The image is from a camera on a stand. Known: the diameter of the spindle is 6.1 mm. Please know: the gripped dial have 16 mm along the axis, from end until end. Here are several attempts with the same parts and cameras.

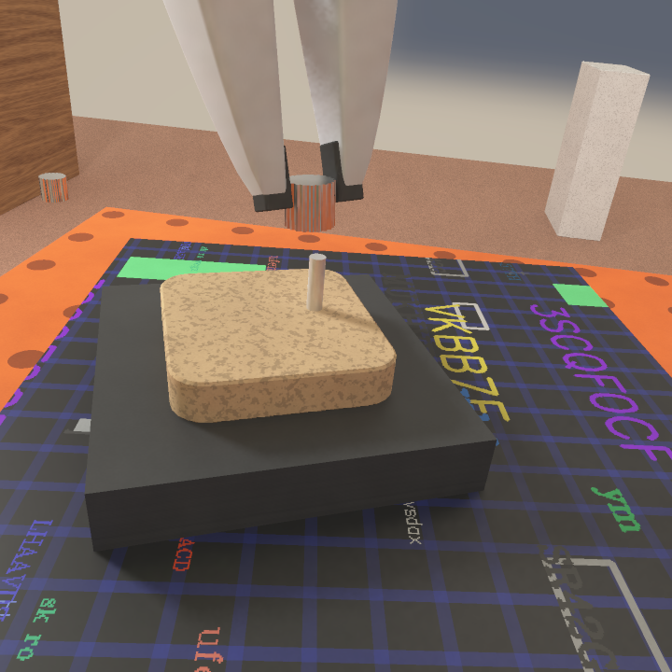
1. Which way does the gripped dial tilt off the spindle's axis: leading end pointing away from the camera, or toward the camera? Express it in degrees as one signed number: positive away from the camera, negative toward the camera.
-3

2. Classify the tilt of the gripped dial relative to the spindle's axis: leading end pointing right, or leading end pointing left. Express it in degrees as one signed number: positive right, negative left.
3

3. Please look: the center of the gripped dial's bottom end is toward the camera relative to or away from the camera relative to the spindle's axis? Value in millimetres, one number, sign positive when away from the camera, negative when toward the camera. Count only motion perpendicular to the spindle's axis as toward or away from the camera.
-2.5
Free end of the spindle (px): (317, 256)

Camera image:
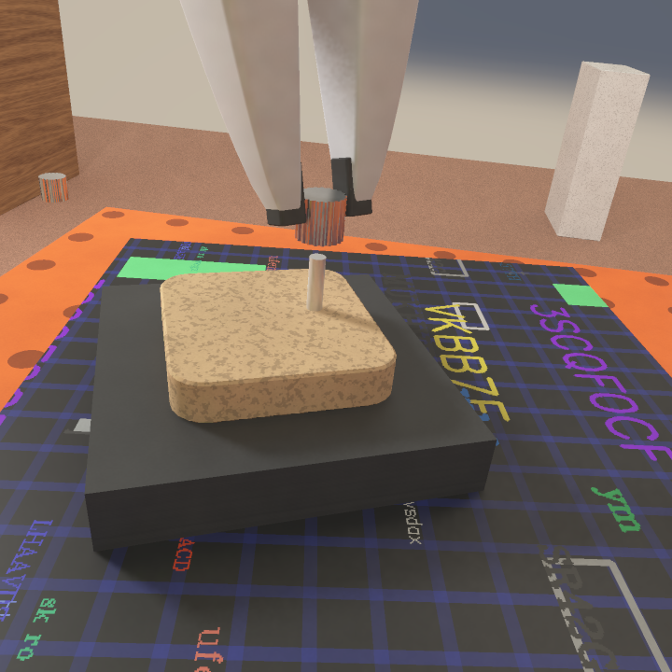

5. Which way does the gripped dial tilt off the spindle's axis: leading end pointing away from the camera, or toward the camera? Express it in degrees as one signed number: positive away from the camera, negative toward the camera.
0

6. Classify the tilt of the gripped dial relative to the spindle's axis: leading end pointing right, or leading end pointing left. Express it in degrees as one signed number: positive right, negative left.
0

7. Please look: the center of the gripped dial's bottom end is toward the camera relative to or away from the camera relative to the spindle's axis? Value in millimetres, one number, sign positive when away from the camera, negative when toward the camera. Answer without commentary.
0.0
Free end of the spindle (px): (317, 256)

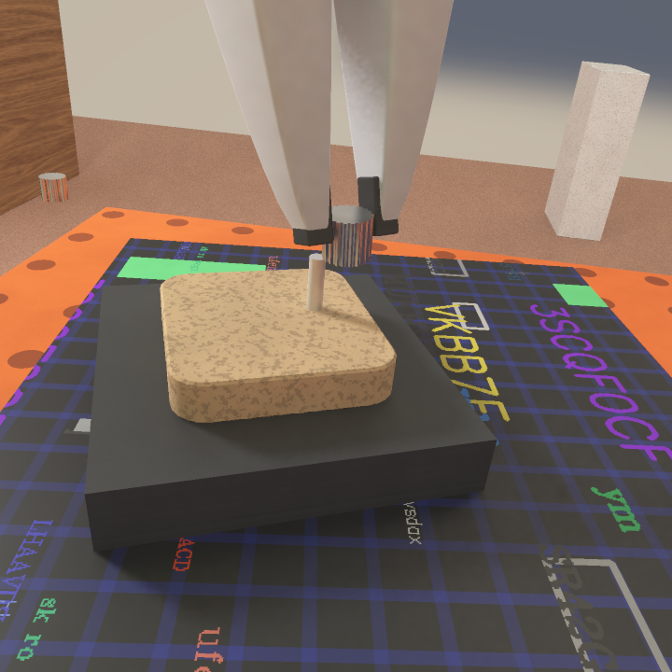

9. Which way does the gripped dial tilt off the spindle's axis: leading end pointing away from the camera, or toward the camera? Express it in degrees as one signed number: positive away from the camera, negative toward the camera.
3

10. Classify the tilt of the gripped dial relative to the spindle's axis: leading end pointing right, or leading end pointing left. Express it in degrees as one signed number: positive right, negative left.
3

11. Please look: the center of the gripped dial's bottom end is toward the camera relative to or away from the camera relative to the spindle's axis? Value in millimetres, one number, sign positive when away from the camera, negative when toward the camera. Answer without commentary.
-5.3
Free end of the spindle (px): (317, 256)

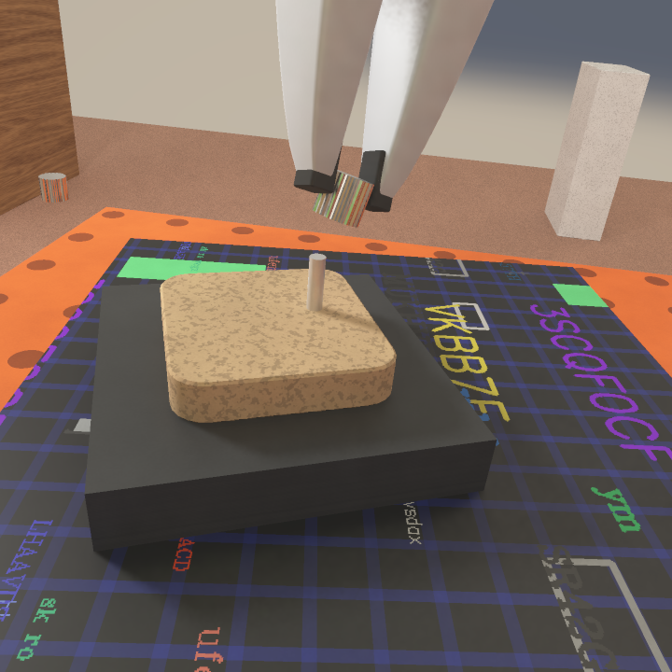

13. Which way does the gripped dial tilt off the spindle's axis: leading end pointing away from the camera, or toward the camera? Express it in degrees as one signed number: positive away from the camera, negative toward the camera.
-12

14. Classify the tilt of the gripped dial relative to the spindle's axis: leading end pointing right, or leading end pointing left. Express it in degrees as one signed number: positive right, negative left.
-16

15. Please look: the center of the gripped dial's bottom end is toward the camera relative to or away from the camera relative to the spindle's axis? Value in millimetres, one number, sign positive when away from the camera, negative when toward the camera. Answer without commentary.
3.6
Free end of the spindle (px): (317, 256)

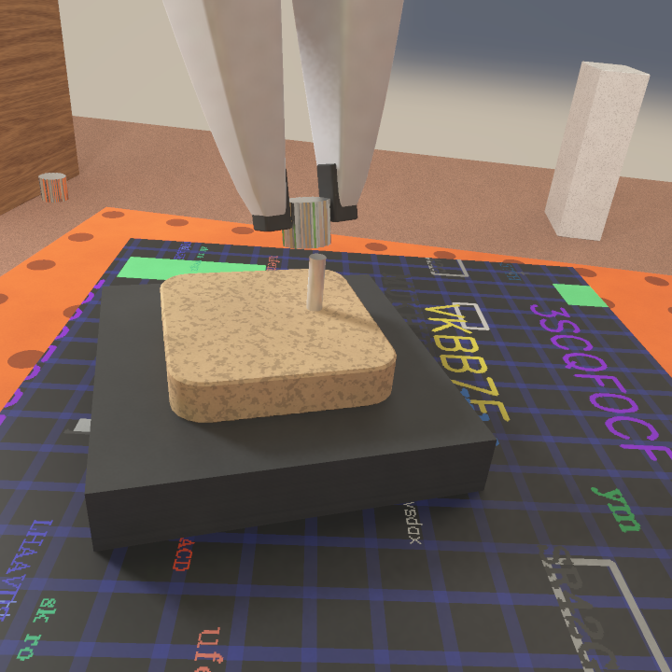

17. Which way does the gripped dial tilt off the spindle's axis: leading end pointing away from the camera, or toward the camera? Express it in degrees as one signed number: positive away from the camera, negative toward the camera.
-10

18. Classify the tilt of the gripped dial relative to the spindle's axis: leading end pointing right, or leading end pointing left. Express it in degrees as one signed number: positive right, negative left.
6

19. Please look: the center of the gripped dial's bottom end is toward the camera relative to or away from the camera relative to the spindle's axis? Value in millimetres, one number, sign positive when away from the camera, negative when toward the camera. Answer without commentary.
0.3
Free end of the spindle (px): (317, 256)

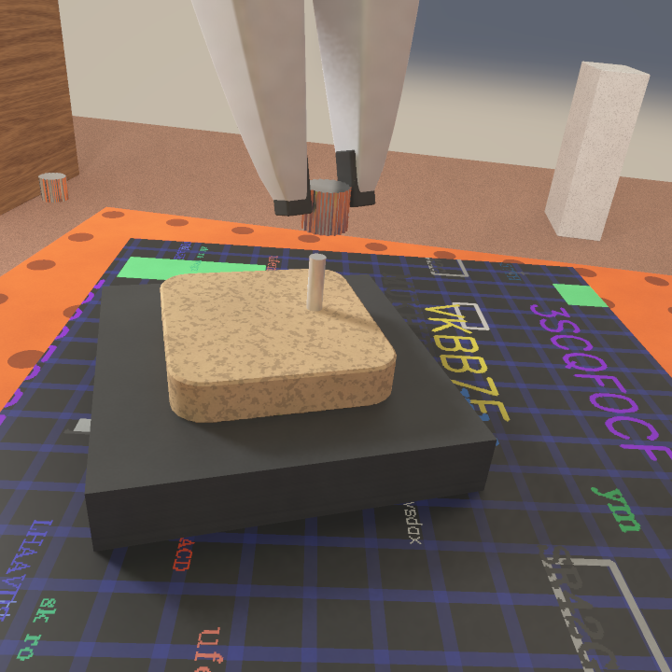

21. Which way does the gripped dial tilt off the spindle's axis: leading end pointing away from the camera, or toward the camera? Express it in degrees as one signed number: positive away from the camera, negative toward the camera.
0

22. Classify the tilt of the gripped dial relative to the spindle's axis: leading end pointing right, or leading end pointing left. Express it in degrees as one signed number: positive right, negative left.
0

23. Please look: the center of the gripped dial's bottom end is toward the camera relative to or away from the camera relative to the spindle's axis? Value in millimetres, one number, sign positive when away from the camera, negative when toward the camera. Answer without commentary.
9.9
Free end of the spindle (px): (317, 256)

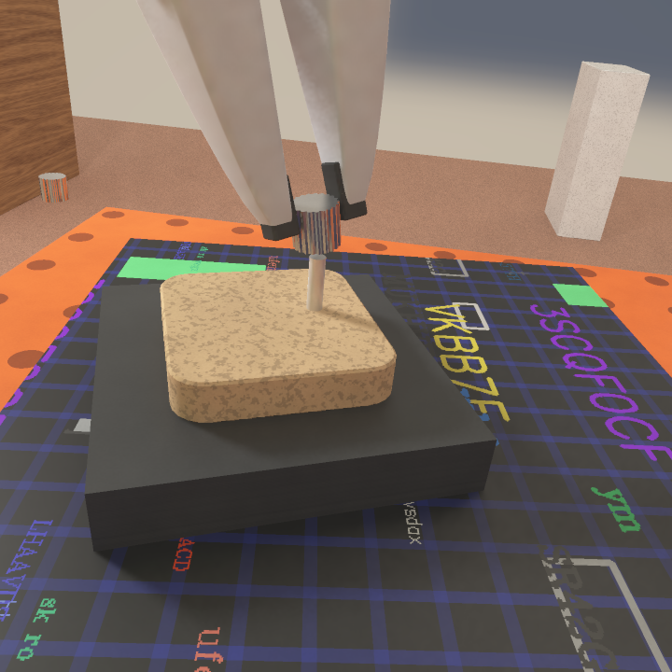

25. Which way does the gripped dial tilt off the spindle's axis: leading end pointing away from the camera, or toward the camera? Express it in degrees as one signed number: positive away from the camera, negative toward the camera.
5

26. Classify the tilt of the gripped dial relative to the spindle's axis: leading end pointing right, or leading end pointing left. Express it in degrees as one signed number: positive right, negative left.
7

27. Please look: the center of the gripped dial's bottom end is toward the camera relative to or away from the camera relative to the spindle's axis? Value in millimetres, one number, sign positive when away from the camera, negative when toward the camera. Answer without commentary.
1.2
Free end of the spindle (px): (317, 256)

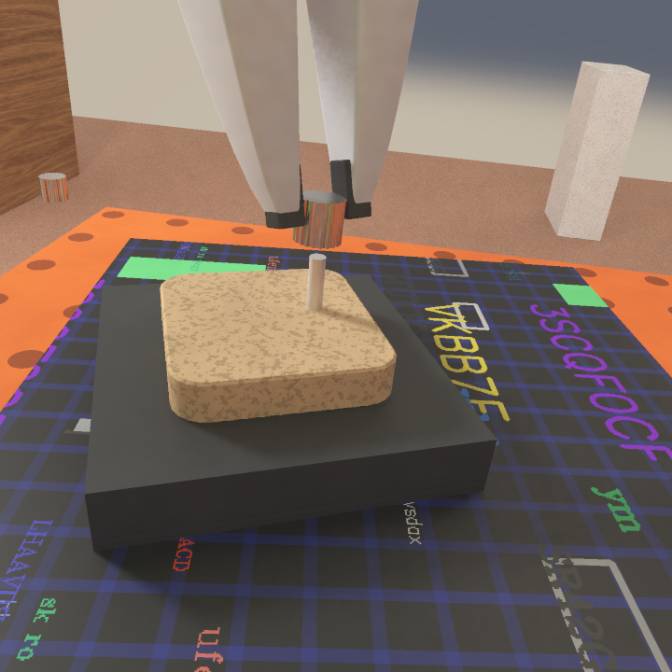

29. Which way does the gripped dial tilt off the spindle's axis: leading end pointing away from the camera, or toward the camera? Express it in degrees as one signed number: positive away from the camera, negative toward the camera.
-3

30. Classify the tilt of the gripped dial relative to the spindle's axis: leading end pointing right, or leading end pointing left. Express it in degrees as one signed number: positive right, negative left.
-2

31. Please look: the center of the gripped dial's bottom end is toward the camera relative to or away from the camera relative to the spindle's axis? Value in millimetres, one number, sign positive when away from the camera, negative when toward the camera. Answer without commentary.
-2.2
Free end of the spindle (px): (317, 256)
